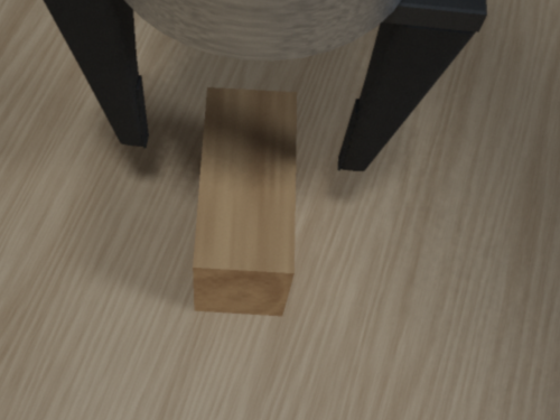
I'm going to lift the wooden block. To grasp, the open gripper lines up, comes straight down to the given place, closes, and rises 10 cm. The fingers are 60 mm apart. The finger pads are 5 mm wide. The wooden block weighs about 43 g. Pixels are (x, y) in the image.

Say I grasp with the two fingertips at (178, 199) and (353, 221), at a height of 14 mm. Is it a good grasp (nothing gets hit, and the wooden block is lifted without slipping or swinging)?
Yes.
